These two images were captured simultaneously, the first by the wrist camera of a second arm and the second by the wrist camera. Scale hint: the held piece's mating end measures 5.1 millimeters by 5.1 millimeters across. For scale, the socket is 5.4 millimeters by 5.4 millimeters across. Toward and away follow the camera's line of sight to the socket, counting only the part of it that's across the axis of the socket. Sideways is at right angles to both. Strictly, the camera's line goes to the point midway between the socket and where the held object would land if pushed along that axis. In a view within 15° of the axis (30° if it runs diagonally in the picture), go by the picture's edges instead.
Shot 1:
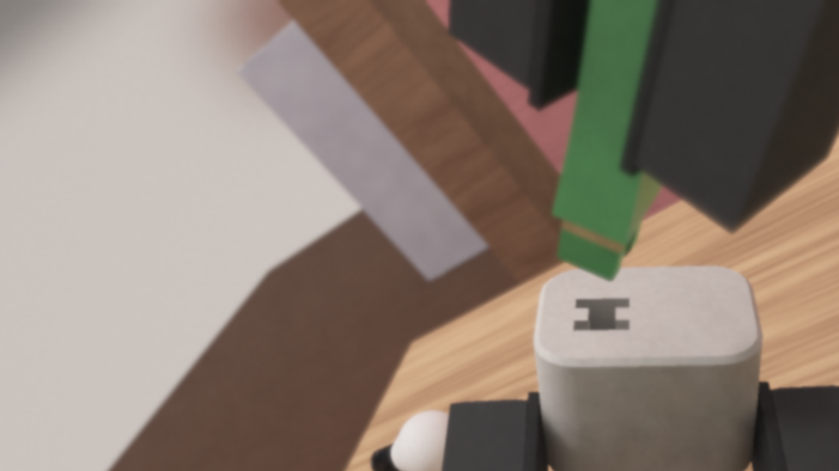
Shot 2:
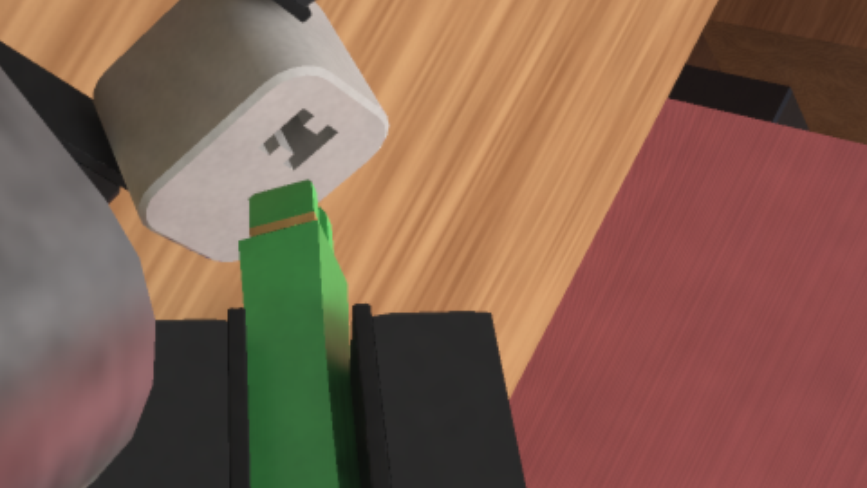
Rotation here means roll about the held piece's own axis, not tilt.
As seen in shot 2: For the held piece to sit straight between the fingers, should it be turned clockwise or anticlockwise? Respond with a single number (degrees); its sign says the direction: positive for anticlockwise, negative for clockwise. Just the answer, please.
-18
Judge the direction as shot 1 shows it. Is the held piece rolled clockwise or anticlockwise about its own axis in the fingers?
anticlockwise
